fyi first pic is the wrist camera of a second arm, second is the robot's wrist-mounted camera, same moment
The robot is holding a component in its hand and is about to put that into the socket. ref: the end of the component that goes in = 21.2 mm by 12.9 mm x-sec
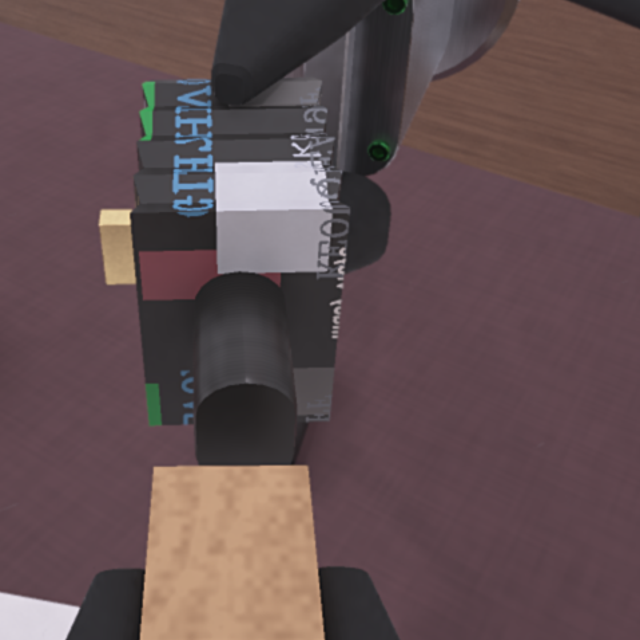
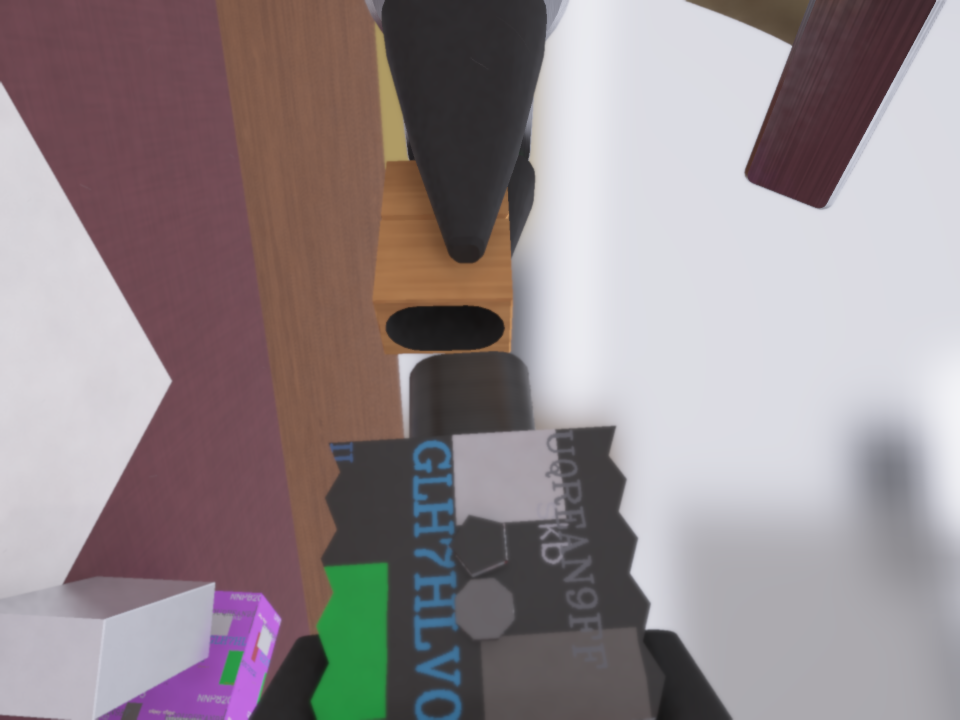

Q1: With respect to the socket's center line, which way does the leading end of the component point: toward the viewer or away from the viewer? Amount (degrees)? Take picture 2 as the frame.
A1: toward, 1°

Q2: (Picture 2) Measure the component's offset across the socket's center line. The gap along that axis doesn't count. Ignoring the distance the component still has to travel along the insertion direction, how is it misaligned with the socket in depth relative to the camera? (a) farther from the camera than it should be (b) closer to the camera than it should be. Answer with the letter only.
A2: b

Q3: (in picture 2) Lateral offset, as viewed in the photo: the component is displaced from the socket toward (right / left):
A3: Right

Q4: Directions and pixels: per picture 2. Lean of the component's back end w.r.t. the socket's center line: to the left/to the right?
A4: right

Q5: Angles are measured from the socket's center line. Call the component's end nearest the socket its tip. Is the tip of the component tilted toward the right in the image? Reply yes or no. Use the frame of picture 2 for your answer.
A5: no
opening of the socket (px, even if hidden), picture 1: (231, 534)
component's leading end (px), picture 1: (245, 438)
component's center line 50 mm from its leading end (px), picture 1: (233, 199)
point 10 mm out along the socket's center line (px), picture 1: (230, 467)
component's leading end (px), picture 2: (468, 371)
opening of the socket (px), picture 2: (445, 329)
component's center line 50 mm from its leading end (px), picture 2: (487, 680)
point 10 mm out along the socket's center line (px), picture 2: (444, 373)
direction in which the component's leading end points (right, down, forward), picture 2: [-0.06, -0.84, 0.54]
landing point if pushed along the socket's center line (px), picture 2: (468, 322)
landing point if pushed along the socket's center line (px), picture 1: (247, 510)
